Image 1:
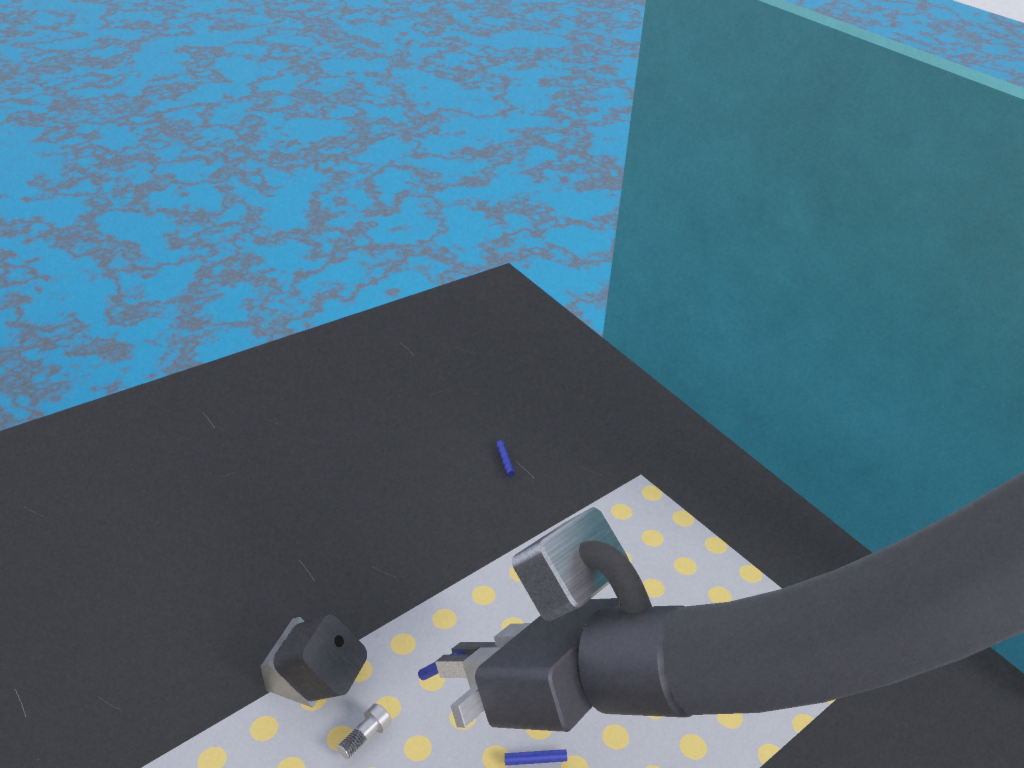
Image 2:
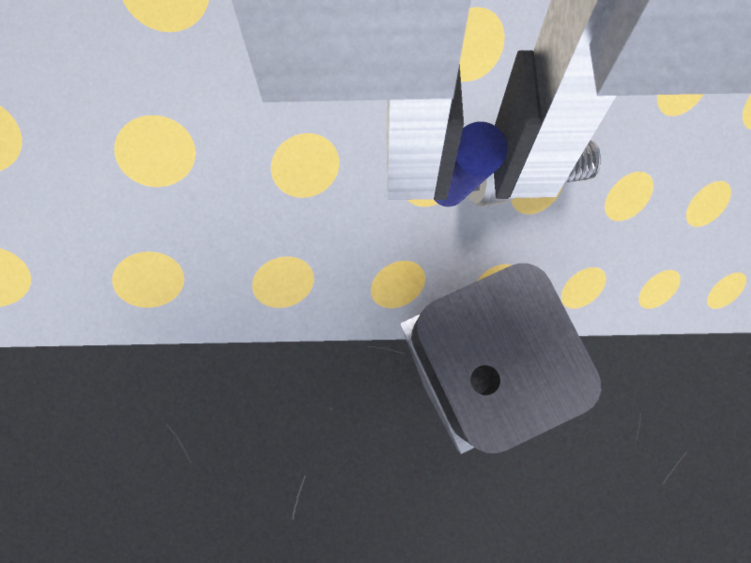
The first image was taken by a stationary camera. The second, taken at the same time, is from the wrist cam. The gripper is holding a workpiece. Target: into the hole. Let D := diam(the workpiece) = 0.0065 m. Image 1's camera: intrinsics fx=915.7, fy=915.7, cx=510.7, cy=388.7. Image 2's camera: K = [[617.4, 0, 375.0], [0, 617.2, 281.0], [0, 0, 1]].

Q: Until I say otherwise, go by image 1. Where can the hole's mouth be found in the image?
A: (339, 641)
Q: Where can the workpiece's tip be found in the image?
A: (422, 674)
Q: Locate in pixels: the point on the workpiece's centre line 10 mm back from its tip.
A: (433, 669)
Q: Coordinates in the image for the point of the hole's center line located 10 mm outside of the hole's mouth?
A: (349, 638)
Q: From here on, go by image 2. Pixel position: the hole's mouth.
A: (485, 380)
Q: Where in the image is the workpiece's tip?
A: (448, 188)
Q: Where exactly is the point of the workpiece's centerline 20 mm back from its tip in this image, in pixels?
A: (463, 169)
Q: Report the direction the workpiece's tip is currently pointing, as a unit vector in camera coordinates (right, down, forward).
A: [0.01, -0.01, 1.00]
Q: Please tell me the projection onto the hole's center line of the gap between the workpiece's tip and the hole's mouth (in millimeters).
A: 41
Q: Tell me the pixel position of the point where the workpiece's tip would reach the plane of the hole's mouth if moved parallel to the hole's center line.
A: (430, 241)
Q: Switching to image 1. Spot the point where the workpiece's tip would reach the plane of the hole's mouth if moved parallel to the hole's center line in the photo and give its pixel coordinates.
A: (375, 684)
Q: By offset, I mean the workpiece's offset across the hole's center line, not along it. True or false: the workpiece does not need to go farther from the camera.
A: True
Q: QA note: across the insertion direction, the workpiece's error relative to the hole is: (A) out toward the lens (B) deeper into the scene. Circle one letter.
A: B
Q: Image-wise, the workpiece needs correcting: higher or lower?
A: Higher
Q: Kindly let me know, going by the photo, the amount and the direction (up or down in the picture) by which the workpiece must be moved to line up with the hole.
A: Up, 28 mm
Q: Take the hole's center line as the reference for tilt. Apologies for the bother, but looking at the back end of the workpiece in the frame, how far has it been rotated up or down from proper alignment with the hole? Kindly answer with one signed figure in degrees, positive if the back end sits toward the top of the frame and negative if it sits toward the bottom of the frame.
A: +10°
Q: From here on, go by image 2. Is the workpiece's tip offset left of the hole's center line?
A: yes
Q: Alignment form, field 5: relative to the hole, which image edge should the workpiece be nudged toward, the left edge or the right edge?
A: Right edge
